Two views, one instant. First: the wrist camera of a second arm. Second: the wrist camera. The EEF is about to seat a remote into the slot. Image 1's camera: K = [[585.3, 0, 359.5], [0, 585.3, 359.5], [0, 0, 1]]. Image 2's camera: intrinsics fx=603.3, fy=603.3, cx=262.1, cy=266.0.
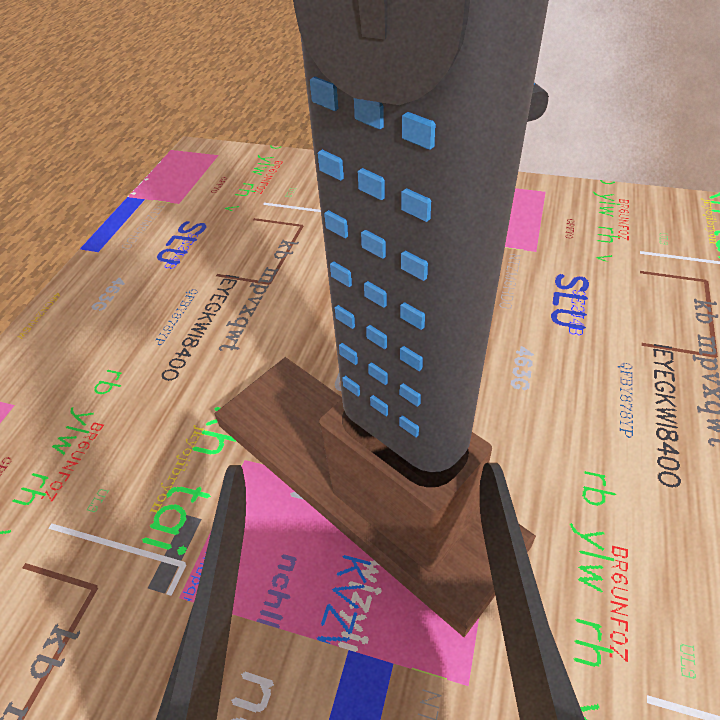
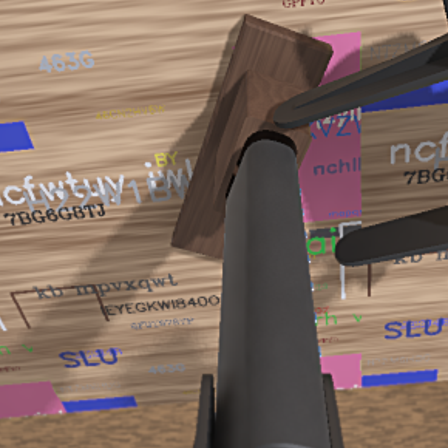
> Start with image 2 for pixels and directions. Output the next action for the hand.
It's lined up and straight, so push it straight in.

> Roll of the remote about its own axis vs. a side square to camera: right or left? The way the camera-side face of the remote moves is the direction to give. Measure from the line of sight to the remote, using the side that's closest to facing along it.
right

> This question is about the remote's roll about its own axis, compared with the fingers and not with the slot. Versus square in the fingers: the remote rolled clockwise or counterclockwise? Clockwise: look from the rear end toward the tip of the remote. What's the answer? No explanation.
clockwise
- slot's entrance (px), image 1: (403, 433)
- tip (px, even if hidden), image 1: (404, 420)
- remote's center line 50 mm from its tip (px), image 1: (407, 279)
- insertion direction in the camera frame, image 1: [0.06, 0.65, 0.76]
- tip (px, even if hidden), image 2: (260, 183)
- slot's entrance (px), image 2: (260, 174)
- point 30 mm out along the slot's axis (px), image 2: (262, 222)
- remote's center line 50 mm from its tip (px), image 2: (262, 271)
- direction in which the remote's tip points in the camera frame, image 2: [-0.02, -0.64, 0.77]
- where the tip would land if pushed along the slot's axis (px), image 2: (259, 174)
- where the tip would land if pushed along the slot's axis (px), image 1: (404, 433)
